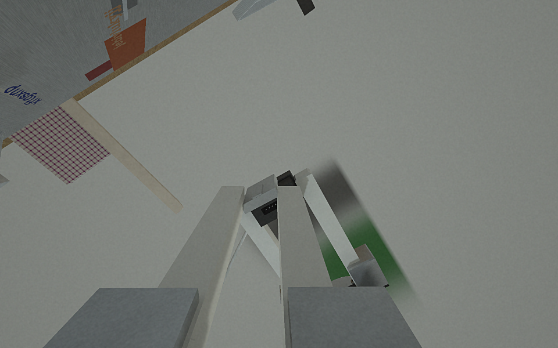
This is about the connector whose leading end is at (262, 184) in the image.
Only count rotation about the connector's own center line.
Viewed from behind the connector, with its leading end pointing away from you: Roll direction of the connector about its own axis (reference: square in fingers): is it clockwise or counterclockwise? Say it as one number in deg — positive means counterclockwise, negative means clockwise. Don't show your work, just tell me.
30
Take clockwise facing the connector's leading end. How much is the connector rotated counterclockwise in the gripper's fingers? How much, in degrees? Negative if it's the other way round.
-30
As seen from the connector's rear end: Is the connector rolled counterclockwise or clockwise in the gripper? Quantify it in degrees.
Counterclockwise, 30°
